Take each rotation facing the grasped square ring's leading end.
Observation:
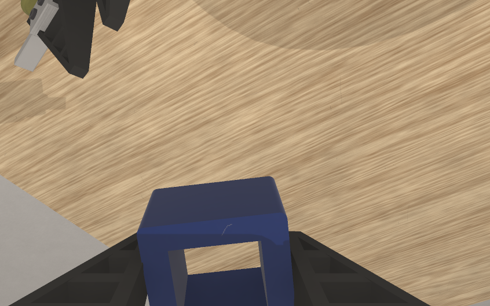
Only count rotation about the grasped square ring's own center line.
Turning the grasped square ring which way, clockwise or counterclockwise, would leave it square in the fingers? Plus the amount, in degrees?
7 deg counterclockwise
